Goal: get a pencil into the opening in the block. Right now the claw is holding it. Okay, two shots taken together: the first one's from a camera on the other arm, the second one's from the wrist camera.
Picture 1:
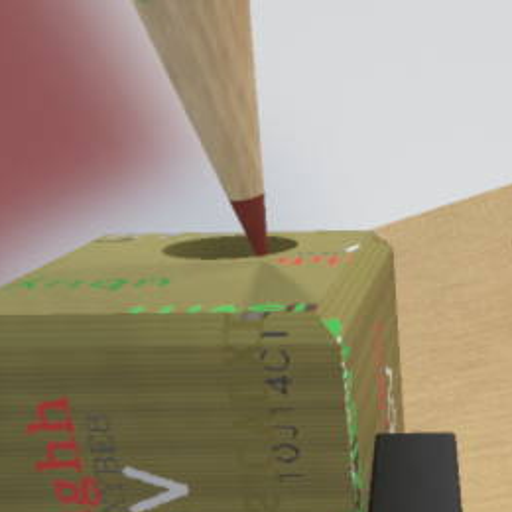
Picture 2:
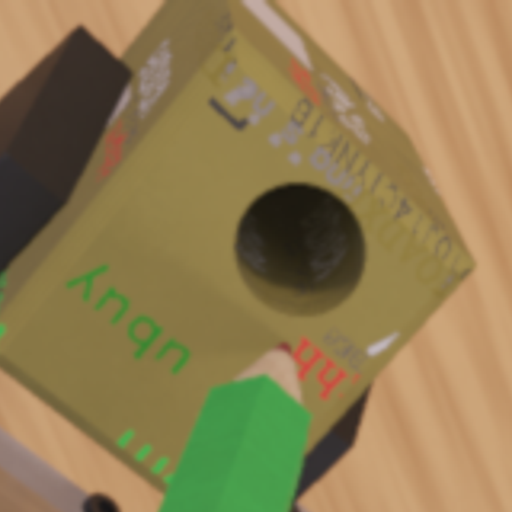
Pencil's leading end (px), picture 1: (262, 254)
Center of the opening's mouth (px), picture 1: (230, 246)
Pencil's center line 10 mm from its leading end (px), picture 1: (224, 115)
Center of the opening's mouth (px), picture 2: (300, 251)
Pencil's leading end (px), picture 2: (285, 347)
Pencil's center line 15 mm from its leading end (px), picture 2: (261, 413)
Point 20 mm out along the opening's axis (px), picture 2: (320, 327)
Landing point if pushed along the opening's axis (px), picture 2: (284, 345)
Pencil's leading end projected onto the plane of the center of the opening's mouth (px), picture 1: (263, 262)
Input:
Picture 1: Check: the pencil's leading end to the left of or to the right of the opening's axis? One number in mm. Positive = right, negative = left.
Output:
2.3
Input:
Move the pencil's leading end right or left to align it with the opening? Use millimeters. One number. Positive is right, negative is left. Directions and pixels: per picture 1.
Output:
-2.3
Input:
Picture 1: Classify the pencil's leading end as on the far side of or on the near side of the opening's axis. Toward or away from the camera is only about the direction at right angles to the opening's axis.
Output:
Near side
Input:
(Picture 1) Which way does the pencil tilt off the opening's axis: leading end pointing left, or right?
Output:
Right
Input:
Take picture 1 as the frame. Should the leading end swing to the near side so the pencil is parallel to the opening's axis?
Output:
Yes
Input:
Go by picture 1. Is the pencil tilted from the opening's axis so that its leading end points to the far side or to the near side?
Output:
Far side
